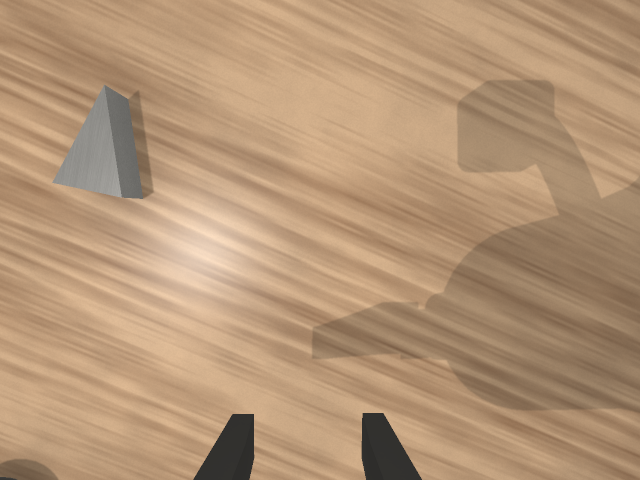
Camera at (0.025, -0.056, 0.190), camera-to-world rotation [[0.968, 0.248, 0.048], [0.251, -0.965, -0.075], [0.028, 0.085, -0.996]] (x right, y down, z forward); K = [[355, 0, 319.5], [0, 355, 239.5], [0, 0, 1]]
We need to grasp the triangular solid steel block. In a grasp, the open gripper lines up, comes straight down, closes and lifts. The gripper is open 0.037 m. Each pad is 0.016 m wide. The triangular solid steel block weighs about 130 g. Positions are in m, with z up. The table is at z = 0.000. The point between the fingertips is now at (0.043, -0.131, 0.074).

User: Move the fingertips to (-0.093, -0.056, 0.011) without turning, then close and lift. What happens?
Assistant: A finger hits the triangular solid steel block on the way in.

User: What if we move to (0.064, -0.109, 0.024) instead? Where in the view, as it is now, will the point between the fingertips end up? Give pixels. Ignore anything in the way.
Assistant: (361, 336)

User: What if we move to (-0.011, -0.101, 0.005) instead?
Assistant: (221, 276)
